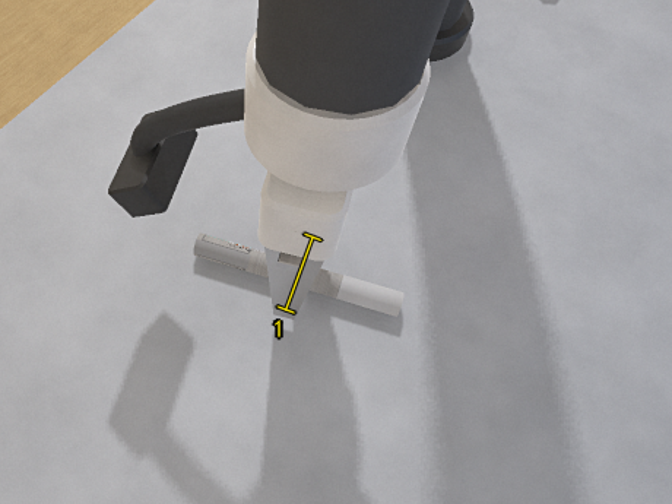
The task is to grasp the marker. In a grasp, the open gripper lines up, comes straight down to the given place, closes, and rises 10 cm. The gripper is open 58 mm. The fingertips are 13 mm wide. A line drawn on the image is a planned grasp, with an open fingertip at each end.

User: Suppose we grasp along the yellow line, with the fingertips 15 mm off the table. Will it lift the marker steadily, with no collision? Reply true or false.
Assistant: false
